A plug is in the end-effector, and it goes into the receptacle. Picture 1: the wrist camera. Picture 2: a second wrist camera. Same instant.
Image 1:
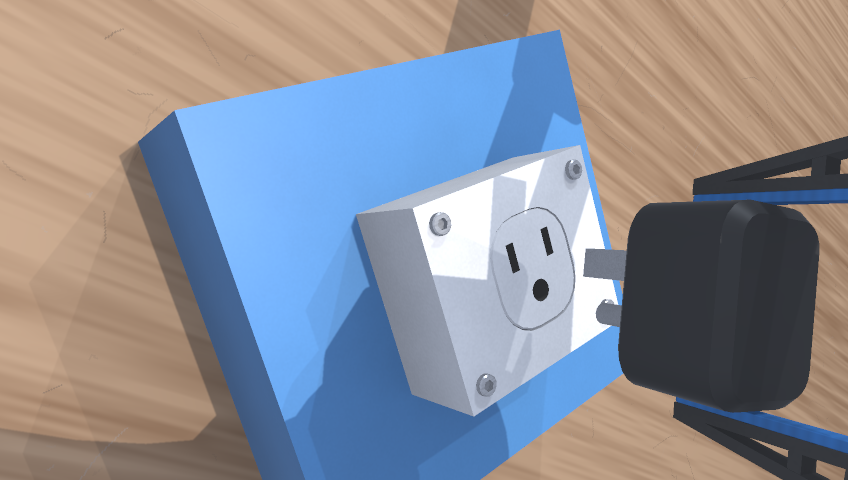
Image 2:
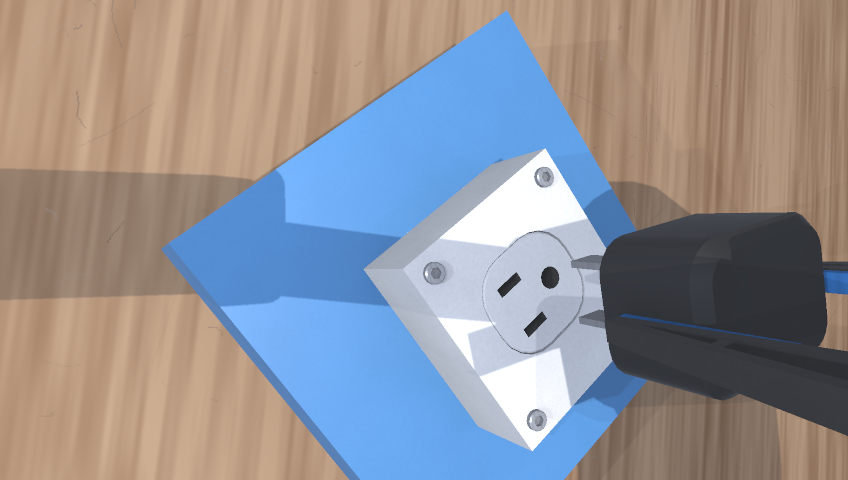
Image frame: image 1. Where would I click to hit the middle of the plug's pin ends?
(604, 287)

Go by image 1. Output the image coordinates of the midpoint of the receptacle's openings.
(535, 268)

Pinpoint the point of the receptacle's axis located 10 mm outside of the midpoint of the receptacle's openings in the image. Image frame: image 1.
(565, 269)

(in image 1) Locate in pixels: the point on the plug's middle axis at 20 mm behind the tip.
(679, 296)

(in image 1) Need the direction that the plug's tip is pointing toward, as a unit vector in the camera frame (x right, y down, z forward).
[-0.49, -0.03, 0.87]

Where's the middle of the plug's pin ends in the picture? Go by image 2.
(600, 283)

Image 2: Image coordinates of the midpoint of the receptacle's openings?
(535, 291)

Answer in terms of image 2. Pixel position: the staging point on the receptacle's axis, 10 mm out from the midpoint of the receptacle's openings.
(560, 293)

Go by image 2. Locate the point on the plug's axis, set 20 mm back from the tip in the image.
(676, 292)

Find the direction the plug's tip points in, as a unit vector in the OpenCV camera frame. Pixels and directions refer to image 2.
[-0.49, -0.03, 0.87]

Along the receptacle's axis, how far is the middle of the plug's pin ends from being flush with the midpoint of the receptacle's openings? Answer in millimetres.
20 mm

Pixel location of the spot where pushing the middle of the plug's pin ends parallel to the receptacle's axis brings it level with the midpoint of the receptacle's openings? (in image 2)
(545, 281)

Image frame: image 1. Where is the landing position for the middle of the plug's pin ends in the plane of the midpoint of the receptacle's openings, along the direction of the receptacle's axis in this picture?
(539, 283)

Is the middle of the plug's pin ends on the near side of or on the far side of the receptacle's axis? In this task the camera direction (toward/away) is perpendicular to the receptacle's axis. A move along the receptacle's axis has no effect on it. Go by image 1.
Far side

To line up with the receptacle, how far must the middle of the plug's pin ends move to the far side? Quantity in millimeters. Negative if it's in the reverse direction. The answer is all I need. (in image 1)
-2

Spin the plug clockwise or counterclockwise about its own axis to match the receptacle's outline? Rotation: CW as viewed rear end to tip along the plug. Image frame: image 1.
Counterclockwise

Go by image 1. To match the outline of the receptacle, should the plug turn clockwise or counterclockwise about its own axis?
Counterclockwise

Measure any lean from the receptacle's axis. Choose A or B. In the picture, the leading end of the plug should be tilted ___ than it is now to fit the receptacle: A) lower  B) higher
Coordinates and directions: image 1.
A

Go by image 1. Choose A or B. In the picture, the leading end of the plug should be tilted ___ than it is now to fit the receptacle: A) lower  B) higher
A

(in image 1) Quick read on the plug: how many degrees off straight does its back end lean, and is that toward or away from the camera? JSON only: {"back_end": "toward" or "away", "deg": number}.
{"back_end": "toward", "deg": 4.8}

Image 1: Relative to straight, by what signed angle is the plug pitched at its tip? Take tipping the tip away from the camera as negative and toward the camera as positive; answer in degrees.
-4.8°

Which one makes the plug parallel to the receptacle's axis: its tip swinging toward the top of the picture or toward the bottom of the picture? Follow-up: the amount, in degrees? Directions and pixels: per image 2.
3.8 degrees down

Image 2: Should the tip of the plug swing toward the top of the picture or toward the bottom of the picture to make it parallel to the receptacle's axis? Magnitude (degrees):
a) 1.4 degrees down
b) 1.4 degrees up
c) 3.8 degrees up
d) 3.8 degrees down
d

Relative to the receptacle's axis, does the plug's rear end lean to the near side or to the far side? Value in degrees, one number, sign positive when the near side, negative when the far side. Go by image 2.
-4.1
